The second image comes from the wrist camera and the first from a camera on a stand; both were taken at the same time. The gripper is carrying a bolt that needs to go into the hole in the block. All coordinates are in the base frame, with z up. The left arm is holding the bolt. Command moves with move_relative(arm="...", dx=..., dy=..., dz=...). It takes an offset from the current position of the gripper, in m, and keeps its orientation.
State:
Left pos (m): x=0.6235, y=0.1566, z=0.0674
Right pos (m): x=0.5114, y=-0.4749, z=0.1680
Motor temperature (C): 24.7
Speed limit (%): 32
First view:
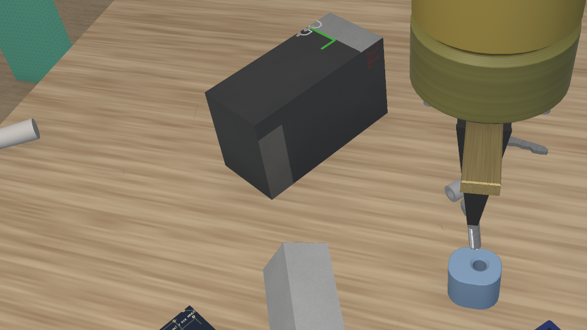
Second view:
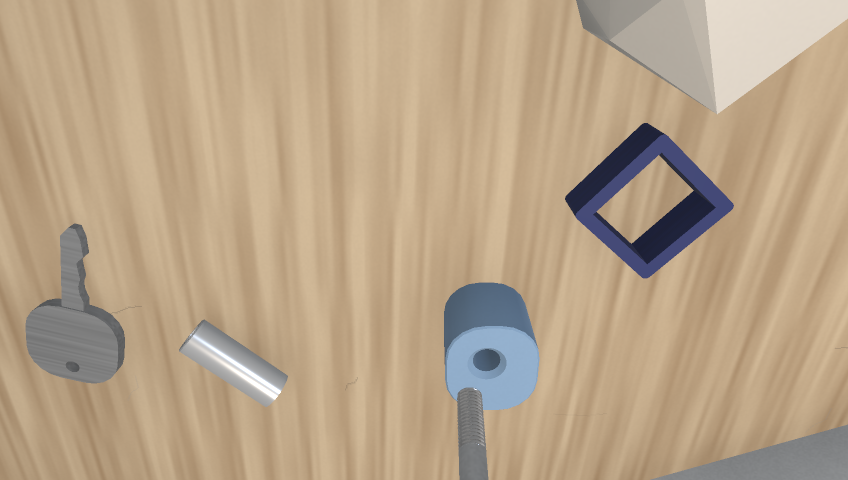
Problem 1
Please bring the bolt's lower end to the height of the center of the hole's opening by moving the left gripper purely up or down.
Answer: move_relative(arm="left", dx=0.0000, dy=0.0000, dz=-0.0079)
